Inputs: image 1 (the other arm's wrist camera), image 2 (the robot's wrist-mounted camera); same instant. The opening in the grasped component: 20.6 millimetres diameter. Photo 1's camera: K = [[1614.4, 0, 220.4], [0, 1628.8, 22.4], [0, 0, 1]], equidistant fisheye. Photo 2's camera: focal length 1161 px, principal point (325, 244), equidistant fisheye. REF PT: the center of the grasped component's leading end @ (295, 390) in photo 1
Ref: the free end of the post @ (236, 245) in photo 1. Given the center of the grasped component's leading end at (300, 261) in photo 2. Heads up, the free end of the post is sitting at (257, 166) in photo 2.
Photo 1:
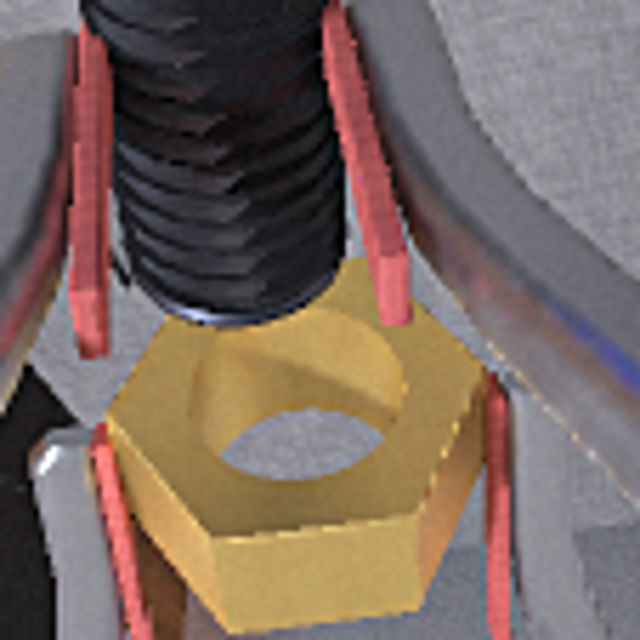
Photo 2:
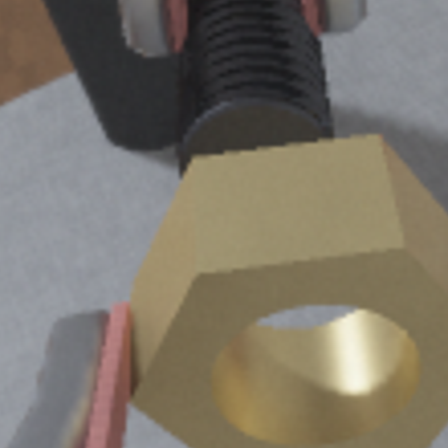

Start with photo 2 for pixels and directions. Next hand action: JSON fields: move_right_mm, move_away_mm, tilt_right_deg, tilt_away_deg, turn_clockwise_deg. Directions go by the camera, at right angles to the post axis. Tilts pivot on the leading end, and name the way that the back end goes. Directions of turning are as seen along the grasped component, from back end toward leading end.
{"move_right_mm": -4.0, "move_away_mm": 2.1, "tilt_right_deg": -1, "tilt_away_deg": 1, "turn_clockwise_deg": 0}
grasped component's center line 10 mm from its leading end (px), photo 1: (302, 450)
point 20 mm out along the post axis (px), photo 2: (265, 283)
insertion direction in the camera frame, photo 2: [-0.08, -0.68, 0.73]
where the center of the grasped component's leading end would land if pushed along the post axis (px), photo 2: (289, 150)
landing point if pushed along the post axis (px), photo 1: (286, 256)
